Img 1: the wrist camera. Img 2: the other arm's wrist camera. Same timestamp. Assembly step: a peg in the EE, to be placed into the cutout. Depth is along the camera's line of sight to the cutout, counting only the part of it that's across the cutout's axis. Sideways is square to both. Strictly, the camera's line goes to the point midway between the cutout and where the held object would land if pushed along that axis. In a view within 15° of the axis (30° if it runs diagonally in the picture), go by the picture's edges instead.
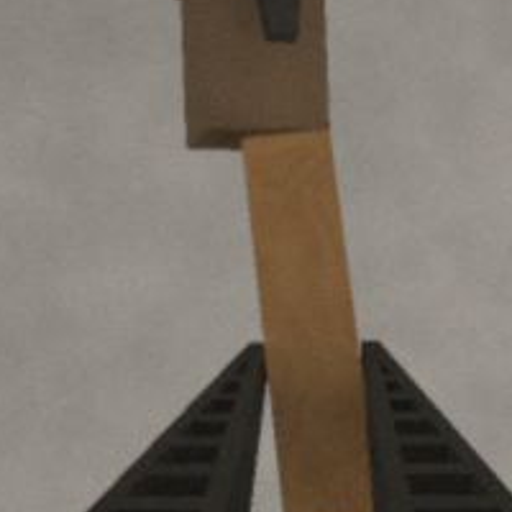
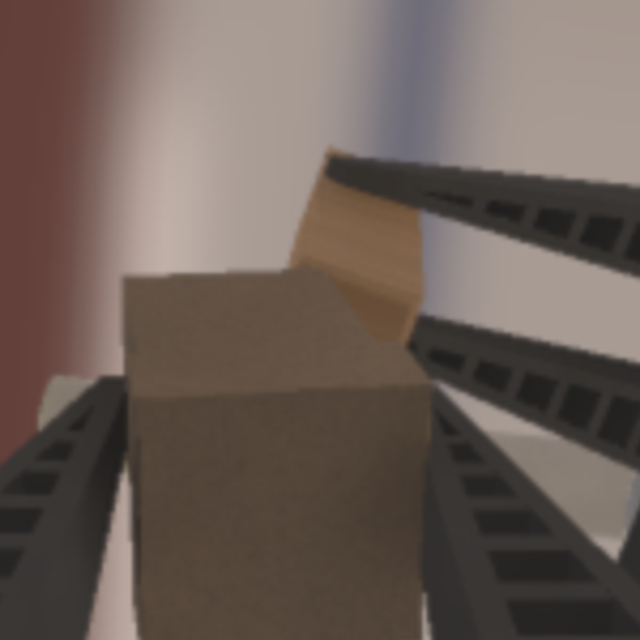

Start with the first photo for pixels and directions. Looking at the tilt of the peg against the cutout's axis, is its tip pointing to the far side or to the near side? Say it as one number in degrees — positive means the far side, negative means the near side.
+13
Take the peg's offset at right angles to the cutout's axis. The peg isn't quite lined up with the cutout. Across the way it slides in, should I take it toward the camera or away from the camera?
away
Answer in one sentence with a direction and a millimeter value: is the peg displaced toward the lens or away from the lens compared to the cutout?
It is displaced 14.6 mm toward the lens.
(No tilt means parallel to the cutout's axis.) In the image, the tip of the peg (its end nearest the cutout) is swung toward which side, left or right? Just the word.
left
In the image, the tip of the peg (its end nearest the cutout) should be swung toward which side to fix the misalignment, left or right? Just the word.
right
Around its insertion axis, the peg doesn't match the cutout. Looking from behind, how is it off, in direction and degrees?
Counter-clockwise by 19°
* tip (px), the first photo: [286, 147]
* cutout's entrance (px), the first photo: [255, 140]
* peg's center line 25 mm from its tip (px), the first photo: [301, 268]
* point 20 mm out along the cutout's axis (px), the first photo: [258, 234]
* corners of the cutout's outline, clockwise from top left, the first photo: [207, 146], [225, 131], [306, 134], [281, 149]
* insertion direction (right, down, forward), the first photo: [-0.04, -1.00, -0.01]
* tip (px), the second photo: [340, 336]
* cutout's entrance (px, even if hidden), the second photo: [223, 367]
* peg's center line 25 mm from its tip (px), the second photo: [347, 281]
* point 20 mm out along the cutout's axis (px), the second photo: [204, 319]
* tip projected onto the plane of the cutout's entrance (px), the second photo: [347, 346]
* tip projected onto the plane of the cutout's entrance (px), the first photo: [285, 126]
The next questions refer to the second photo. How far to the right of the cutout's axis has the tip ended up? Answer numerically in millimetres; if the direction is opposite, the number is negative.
+15.1
